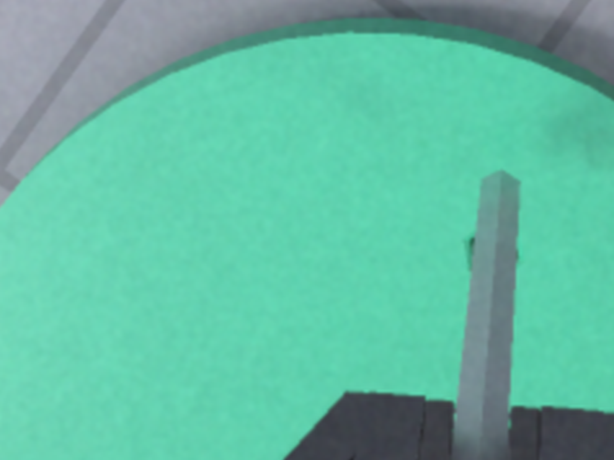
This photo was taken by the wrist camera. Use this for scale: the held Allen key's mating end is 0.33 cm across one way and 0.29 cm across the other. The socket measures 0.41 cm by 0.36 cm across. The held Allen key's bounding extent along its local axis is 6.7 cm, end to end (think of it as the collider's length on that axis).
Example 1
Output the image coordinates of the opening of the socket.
[494, 250]
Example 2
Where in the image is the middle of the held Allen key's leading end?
[500, 190]
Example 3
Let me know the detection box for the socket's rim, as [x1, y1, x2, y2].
[469, 226, 518, 275]
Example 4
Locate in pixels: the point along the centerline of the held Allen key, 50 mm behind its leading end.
[480, 432]
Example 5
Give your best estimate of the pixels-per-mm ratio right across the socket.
13.1
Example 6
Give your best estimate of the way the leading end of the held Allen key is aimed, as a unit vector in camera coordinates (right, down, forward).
[0.01, -0.13, 0.99]
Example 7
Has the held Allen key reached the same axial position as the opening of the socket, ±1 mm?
no
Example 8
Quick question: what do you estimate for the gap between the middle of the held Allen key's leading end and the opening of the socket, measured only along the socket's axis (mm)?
7.2 mm
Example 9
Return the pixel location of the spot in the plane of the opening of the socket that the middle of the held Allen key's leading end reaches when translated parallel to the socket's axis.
[502, 165]
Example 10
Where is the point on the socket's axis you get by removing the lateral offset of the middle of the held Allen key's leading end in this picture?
[491, 278]
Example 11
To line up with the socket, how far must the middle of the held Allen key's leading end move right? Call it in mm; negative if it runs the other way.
-0.1
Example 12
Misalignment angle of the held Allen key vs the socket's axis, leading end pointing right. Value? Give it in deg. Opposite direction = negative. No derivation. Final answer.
0
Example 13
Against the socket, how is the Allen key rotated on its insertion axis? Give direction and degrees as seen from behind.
Clockwise 14°
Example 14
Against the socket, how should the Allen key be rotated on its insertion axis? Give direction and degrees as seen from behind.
Anticlockwise 14°
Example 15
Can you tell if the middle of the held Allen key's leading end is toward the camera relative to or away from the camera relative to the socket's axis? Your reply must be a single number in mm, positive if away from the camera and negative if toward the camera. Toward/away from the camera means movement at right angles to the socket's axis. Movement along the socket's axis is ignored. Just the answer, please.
-6.7
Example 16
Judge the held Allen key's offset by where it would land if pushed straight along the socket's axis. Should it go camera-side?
No.
